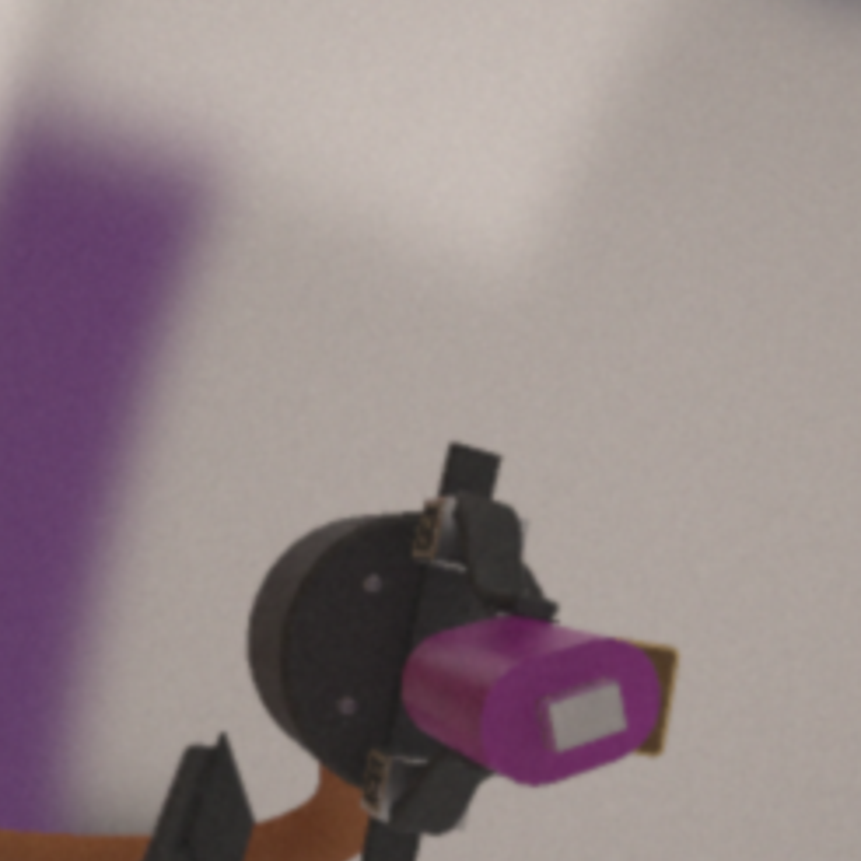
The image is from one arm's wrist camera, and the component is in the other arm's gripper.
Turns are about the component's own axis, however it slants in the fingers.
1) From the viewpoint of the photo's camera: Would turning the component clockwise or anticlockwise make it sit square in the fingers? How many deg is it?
Clockwise, 26 degrees
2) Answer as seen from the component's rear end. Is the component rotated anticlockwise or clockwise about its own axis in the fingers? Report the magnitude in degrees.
Clockwise, 26 degrees
